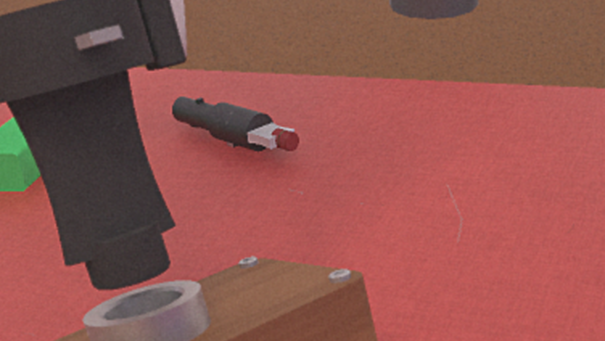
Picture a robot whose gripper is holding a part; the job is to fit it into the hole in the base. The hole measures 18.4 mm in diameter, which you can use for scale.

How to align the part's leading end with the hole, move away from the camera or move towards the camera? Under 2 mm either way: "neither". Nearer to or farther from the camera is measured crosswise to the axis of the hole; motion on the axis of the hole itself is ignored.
neither
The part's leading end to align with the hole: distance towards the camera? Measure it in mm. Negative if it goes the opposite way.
-0.1
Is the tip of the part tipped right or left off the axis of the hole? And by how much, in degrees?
0°
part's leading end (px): [132, 276]
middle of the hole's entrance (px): [141, 302]
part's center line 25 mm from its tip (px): [95, 165]
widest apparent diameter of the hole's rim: 82 px
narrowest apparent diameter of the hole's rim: 20 px
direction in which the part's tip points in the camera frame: [0.24, 0.89, 0.38]
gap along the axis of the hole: 6.3 mm
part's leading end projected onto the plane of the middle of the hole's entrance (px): [141, 302]
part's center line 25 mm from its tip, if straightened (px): [96, 165]
